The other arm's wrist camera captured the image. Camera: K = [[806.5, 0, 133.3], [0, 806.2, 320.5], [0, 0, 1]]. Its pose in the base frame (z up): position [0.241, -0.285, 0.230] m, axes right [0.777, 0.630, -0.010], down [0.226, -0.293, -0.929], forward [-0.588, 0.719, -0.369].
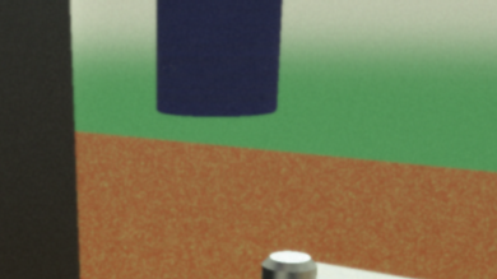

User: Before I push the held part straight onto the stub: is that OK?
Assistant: Not yet. Shift the held part 0.0128 m to the right and 0.0008 m nearer to the camera. Then push it straight on.
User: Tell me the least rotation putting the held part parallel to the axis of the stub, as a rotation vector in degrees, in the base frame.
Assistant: [0, 0, 0]
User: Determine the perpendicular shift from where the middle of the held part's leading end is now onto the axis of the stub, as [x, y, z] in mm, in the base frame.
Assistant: [11.4, 5.8, 0.1]
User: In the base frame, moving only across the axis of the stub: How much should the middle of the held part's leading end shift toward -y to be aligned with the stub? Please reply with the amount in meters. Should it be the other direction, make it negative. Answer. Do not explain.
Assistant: -0.0058
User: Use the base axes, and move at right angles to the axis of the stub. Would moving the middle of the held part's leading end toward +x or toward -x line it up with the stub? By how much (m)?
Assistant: 0.0114 m +x
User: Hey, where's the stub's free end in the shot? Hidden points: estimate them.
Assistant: (290, 257)
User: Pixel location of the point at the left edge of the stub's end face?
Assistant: (270, 256)
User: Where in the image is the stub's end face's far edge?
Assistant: (289, 251)
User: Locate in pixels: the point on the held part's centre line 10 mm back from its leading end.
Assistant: (217, 44)
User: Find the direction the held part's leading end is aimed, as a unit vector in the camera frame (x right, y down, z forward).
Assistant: [0.01, 0.94, 0.34]
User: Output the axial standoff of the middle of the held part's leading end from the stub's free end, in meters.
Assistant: 0.0235
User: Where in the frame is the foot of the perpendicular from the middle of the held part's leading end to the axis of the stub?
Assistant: (298, 111)
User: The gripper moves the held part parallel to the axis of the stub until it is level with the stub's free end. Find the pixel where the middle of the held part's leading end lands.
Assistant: (213, 253)
